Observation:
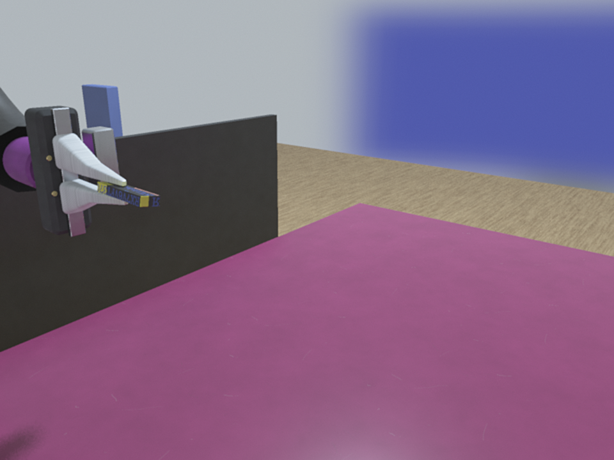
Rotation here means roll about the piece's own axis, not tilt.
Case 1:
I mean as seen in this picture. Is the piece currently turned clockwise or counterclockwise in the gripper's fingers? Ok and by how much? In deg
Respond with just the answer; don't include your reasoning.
clockwise, 10°
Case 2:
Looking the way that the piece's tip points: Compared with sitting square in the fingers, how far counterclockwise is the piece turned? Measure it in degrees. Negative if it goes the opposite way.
10
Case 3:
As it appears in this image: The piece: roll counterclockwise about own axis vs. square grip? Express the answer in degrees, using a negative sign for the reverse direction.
-10
